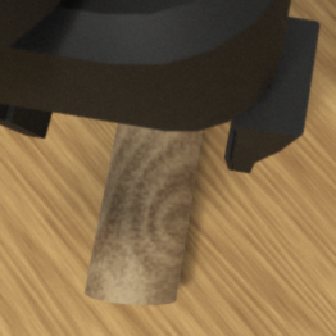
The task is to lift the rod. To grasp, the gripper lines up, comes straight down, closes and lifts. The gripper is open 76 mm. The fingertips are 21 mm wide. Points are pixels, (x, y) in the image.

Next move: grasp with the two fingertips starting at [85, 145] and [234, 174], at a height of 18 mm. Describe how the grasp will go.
It's held firmly, and lifts cleanly.
